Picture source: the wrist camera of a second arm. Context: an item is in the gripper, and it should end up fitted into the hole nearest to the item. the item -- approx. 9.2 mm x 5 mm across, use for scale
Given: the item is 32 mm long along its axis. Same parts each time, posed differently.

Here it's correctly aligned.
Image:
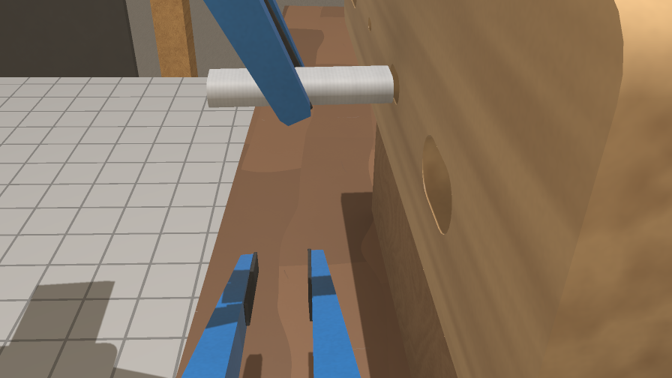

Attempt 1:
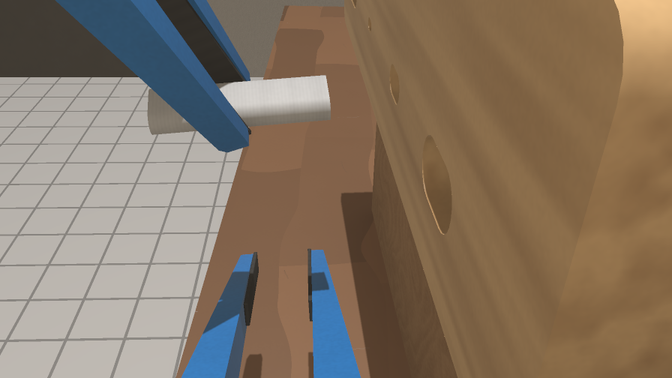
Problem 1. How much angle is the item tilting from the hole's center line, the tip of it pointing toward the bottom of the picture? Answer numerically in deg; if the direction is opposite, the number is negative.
-3

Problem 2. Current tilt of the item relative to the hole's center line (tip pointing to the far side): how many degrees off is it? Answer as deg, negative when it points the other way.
1
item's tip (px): [327, 97]
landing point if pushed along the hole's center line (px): [391, 95]

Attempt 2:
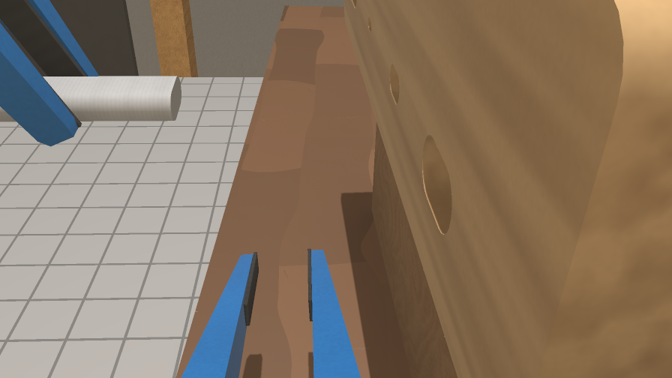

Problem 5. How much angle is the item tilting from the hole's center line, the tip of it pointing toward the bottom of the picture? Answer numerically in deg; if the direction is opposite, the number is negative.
1

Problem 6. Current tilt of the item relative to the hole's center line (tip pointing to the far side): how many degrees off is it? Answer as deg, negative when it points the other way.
-2
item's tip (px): [176, 98]
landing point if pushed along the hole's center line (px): [403, 92]

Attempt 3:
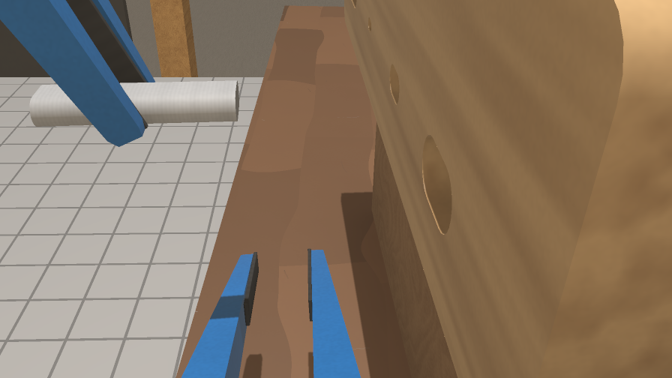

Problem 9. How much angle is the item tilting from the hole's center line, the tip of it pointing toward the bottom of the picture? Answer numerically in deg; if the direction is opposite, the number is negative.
0

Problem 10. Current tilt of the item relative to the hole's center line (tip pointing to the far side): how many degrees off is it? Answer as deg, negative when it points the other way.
0
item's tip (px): [237, 100]
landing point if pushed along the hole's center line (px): [400, 96]

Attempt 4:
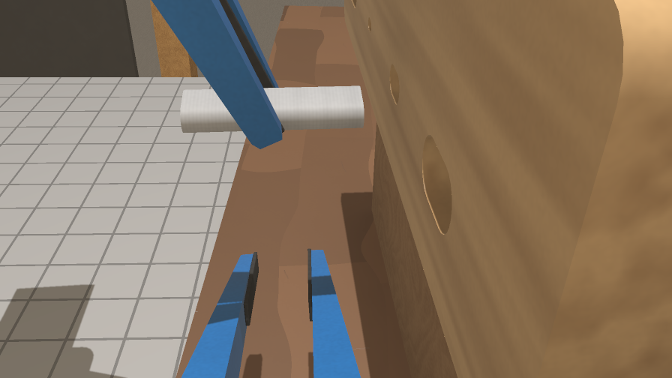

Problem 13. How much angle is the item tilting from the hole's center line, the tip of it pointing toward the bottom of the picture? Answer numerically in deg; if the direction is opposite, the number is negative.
0

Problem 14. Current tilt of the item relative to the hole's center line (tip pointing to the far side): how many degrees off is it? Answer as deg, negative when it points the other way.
0
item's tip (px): [361, 106]
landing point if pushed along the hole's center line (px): [392, 105]

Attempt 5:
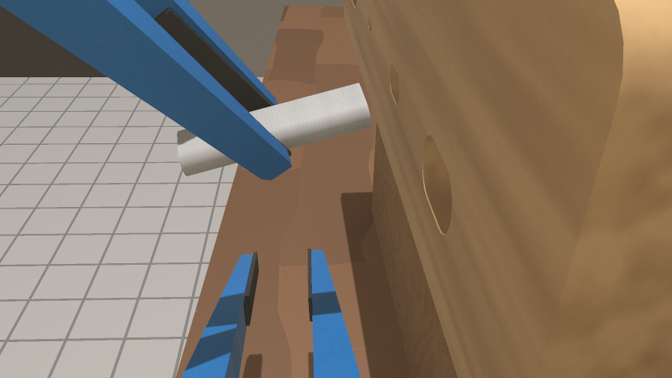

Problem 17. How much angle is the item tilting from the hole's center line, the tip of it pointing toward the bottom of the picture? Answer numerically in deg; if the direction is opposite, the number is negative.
-13

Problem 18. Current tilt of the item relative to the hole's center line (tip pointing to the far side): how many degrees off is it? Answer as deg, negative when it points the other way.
-2
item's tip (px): [365, 104]
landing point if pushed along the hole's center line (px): [401, 103]

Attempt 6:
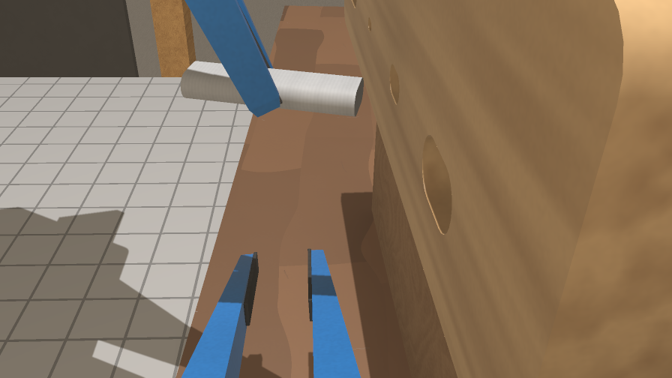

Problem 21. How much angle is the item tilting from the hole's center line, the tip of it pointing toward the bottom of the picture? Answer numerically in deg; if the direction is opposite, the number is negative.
7

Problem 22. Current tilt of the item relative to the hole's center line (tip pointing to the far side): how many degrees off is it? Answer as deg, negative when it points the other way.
-16
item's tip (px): [359, 96]
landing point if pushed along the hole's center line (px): [395, 95]

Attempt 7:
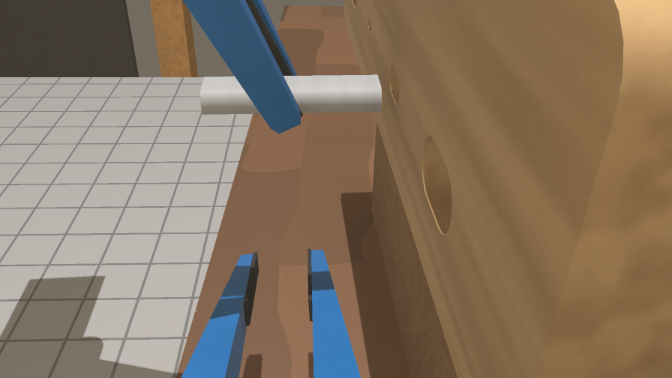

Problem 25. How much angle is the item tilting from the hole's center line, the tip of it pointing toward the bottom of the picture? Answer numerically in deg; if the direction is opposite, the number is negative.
1

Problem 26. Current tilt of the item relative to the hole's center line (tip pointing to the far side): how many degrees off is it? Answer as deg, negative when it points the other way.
-1
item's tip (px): [378, 93]
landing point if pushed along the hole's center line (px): [391, 92]
